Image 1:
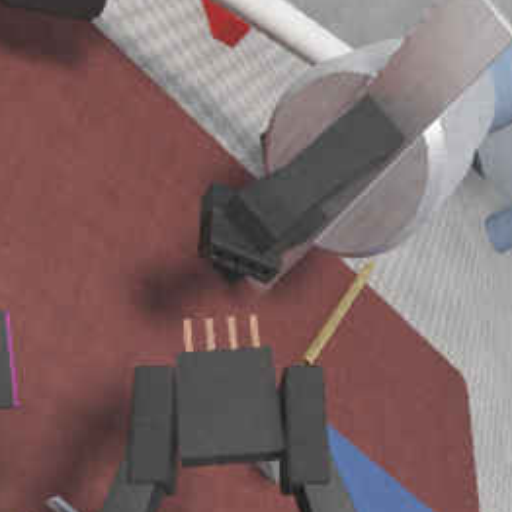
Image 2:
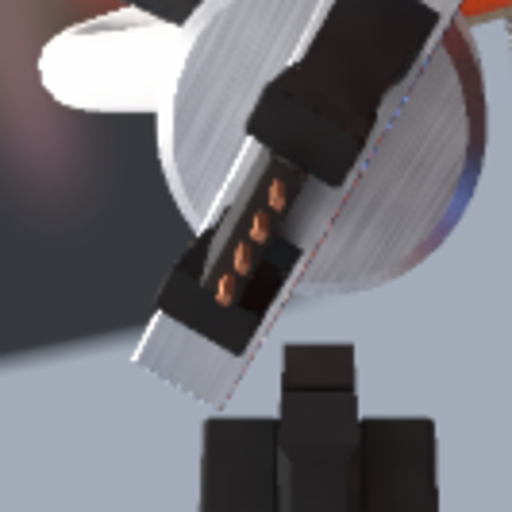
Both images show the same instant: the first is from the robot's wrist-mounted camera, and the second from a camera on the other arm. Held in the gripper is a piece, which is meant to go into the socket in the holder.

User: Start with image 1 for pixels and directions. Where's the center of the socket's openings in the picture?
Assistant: (241, 264)
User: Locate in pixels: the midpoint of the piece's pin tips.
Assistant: (220, 319)
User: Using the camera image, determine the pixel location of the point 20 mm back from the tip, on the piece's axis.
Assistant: (226, 395)
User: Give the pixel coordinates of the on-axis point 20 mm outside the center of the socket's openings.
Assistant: (241, 322)
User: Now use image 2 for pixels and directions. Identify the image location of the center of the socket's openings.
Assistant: (318, 430)
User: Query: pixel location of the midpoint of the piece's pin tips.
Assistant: (250, 252)
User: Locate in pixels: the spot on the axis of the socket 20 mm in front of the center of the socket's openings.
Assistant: (318, 356)
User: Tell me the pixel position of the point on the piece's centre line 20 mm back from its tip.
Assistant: (254, 216)
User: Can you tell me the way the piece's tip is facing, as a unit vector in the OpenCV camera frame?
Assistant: [0.01, 0.44, -0.90]
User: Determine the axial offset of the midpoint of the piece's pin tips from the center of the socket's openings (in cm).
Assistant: 2.9 cm
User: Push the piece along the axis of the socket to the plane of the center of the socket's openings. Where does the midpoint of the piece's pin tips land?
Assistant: (236, 342)
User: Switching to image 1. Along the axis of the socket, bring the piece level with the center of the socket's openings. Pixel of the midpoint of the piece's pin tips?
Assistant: (221, 227)
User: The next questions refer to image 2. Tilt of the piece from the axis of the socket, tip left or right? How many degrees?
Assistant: Right, 1°
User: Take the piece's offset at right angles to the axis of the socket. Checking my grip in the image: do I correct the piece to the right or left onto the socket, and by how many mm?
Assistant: Right, 10 mm
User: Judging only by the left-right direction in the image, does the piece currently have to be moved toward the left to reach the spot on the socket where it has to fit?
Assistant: No
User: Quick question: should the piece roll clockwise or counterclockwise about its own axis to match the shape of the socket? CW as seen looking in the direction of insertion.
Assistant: Clockwise
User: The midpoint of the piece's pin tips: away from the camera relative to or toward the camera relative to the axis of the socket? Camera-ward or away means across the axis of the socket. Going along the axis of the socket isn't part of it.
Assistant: Toward
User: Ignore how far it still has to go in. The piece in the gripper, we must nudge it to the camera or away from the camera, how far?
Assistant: Away from the camera, 11 mm.
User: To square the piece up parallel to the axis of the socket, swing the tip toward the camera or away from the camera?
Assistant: Away
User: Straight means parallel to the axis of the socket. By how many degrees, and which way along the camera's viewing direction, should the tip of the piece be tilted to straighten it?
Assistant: 5° away from the camera
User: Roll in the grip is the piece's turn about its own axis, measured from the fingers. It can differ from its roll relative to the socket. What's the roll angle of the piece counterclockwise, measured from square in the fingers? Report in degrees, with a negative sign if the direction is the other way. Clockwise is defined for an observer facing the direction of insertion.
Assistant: 0
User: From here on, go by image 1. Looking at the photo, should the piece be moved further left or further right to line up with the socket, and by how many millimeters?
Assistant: Further right, 5 mm
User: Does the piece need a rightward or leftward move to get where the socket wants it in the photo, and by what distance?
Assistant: Rightward, 5 mm
